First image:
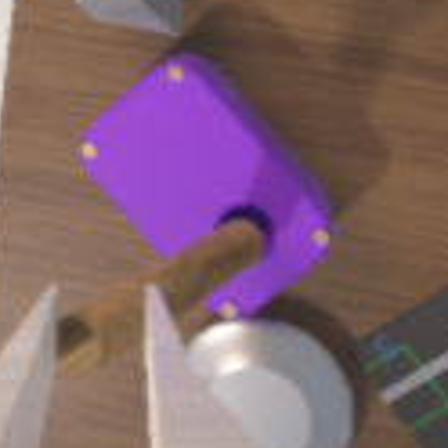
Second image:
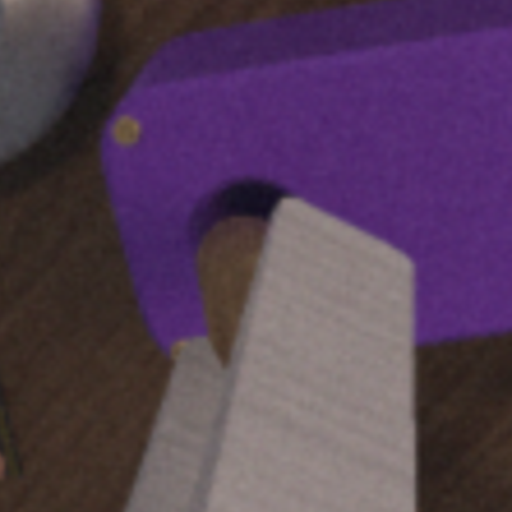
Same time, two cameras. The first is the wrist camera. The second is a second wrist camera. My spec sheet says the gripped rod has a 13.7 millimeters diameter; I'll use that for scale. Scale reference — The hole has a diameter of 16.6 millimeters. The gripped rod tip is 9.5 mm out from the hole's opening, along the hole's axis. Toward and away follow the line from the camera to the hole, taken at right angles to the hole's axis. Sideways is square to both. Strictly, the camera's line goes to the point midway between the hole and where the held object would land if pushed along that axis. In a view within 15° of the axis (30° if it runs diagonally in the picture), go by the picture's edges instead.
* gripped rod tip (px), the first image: (243, 243)
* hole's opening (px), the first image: (246, 233)
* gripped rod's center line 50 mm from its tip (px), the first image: (145, 303)
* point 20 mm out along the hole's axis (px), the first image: (240, 255)
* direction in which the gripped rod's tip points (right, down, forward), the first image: [0.58, -0.11, 0.81]
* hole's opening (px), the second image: (251, 238)
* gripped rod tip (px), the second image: (244, 264)
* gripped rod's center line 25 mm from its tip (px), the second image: (252, 277)
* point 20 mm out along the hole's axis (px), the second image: (231, 295)
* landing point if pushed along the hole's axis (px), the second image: (253, 238)
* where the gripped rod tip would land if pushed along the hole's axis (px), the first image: (245, 233)

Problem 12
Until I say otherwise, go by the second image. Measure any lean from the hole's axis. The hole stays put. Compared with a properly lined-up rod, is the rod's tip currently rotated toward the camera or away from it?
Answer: The tip is rotated 22° away from the camera.

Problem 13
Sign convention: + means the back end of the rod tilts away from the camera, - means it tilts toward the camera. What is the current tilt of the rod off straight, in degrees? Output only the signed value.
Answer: -22

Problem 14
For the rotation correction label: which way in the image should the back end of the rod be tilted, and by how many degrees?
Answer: Left, 4°

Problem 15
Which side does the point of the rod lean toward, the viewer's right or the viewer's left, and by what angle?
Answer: The viewer's left, 4°

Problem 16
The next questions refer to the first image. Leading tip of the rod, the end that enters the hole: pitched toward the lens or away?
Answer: Toward the lens

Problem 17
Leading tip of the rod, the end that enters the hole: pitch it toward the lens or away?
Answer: Away
